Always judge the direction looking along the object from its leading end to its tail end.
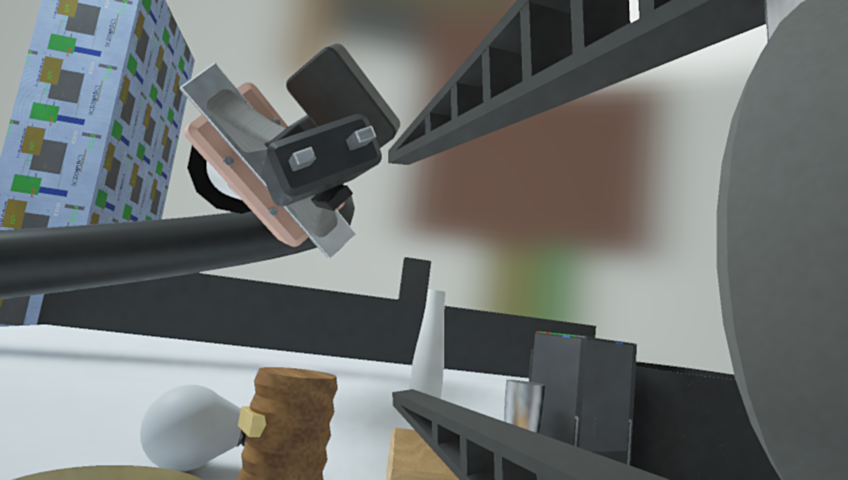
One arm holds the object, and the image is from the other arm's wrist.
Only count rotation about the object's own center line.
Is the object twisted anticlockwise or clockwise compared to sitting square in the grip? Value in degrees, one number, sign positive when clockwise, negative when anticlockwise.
+19
